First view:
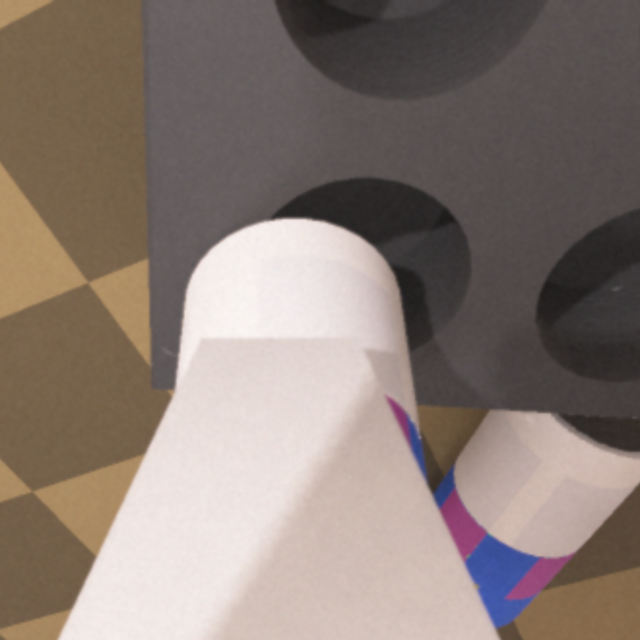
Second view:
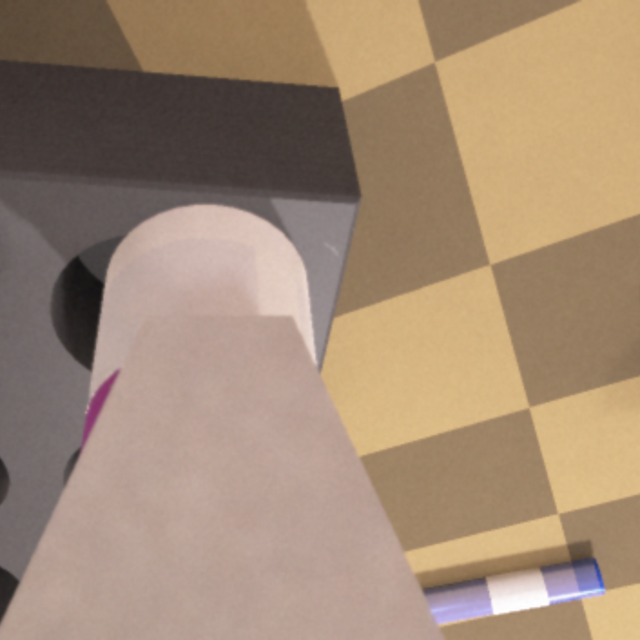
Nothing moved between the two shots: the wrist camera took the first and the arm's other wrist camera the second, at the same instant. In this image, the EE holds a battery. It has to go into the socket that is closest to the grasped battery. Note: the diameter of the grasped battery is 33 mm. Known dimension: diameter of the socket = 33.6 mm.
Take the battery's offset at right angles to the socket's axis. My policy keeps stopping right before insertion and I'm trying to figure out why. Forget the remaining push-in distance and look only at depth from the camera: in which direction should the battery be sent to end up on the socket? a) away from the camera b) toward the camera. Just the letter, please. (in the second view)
a
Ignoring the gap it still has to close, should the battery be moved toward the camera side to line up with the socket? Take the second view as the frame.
No
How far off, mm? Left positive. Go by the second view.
-9 mm
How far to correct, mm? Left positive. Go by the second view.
9 mm
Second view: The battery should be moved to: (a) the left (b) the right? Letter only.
a
